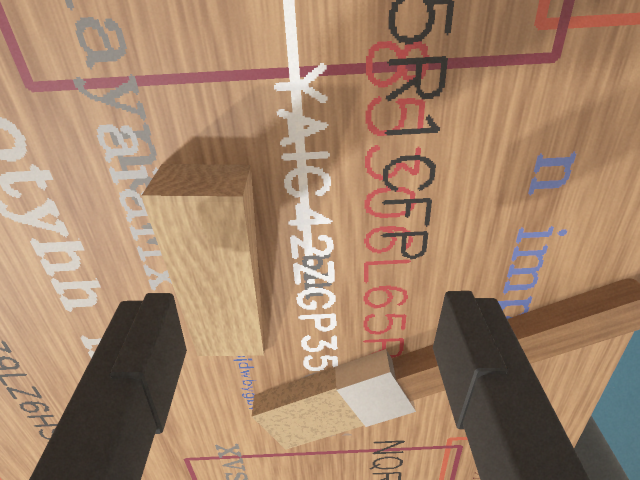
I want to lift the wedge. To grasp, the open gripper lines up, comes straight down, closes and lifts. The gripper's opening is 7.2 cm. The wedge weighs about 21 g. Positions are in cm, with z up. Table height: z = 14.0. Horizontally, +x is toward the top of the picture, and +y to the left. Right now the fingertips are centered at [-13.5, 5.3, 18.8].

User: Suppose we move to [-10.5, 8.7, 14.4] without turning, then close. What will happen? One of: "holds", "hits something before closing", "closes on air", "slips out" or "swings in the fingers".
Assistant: holds
